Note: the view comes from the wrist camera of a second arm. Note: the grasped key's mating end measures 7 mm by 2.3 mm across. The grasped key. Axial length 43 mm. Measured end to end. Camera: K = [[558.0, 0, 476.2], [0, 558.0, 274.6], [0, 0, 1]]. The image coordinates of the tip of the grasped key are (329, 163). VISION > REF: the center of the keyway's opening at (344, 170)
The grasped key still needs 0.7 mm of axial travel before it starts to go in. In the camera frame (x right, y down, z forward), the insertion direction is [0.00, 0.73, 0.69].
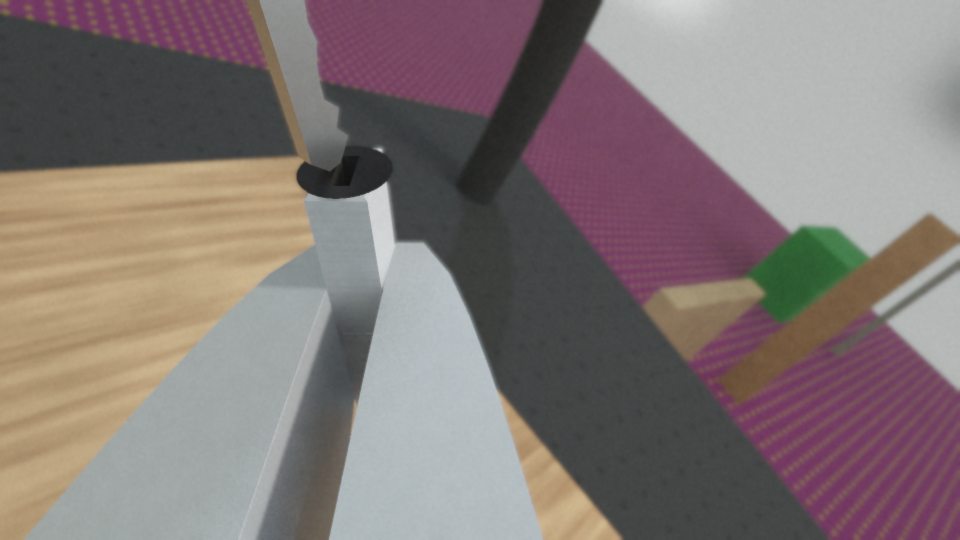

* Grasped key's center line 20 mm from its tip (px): (289, 22)
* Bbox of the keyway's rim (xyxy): [329, 156, 359, 186]
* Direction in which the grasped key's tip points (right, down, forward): [0.00, 0.59, 0.81]
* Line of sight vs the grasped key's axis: 49°
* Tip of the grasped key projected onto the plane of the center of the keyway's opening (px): (330, 167)

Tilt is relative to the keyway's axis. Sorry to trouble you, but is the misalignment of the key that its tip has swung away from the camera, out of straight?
Yes

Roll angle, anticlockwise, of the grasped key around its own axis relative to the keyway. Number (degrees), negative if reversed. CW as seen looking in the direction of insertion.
-34

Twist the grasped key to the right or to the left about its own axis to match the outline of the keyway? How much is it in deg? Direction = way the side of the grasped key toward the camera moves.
Right, 34°

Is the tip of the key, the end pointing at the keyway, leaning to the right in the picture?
Yes

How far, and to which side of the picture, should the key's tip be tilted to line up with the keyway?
3° to the left

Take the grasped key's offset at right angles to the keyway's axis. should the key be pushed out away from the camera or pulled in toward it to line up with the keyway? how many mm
pulled in toward the camera, 1 mm

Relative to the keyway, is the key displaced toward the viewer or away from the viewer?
Away from the viewer
